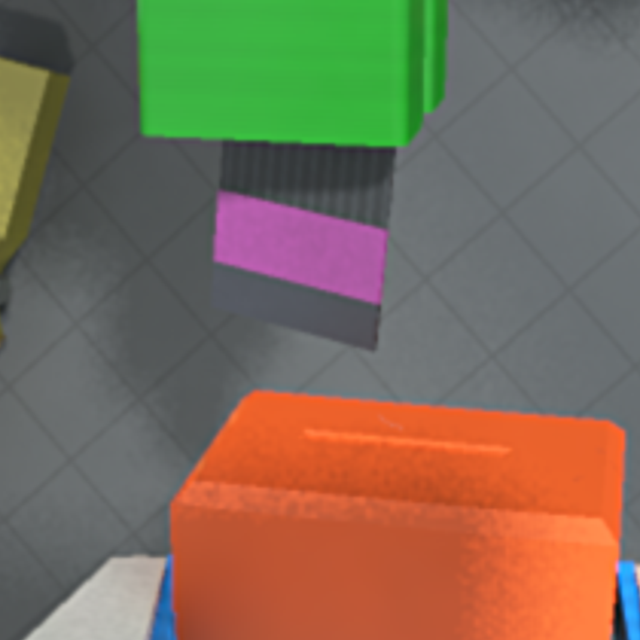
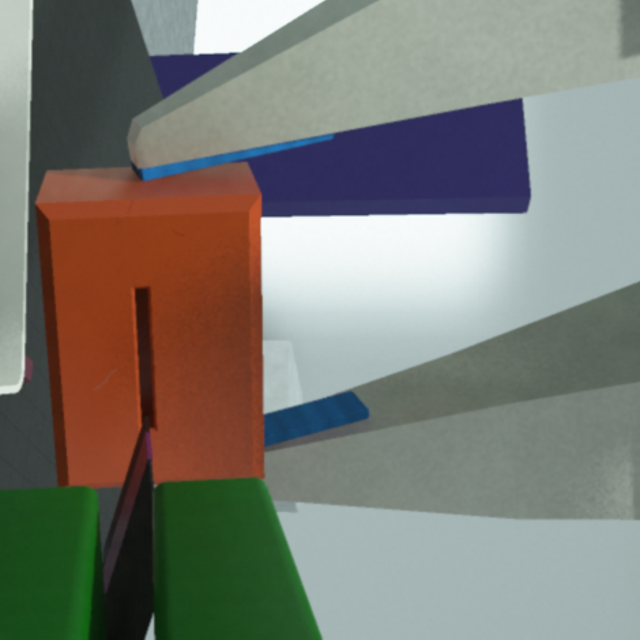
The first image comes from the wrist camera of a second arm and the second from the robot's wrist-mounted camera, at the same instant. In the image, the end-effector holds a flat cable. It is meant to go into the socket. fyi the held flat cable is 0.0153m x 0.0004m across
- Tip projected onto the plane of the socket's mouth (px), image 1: (289, 421)
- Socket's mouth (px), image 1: (405, 443)
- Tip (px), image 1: (291, 328)
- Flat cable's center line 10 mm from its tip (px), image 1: (301, 209)
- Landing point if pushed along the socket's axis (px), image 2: (126, 445)
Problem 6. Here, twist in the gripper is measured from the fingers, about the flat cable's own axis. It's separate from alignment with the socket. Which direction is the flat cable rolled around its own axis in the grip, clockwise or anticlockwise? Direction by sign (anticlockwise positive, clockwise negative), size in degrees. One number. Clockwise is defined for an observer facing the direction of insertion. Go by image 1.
-19
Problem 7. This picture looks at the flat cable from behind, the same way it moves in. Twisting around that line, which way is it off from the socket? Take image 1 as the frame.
Clockwise.
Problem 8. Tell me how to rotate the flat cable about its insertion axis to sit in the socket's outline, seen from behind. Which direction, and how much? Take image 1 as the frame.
Counterclockwise, 19 degrees
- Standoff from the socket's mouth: 8.1 mm
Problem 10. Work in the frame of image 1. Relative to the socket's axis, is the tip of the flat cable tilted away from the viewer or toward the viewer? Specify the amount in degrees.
2° away
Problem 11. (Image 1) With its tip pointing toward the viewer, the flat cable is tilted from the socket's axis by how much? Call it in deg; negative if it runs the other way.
-2
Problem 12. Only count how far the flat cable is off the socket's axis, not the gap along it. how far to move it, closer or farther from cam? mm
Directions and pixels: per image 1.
closer, 4.0 mm
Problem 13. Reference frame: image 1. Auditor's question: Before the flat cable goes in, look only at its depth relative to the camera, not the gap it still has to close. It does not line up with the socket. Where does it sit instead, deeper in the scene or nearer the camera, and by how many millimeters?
Deeper in the scene, 4.0 mm
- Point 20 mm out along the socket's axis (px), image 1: (415, 199)
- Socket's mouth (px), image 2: (144, 361)
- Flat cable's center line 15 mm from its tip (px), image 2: (128, 561)
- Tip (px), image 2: (125, 484)
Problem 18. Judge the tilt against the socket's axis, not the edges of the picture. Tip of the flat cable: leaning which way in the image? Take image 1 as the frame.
Left
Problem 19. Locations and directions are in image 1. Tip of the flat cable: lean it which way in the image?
Right
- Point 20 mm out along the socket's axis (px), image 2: (146, 452)
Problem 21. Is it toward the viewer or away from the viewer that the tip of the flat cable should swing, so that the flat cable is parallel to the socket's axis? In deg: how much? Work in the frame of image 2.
4° toward
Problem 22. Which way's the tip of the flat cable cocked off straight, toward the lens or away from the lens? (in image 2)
Away
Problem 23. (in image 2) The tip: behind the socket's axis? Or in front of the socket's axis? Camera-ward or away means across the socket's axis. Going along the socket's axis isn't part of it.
Behind
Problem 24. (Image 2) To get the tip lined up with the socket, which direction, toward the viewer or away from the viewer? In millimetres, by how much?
10.1 mm toward
